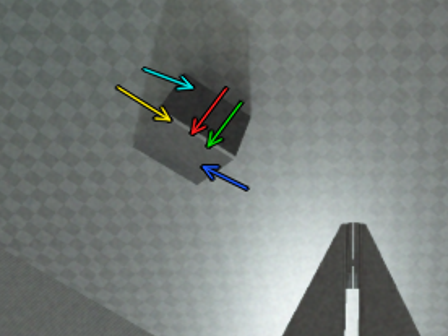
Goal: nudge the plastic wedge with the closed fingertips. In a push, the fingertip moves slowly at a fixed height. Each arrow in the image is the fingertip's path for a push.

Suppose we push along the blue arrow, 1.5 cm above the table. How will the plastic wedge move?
It slides, and turns clockwise by about 15° (seen from above).
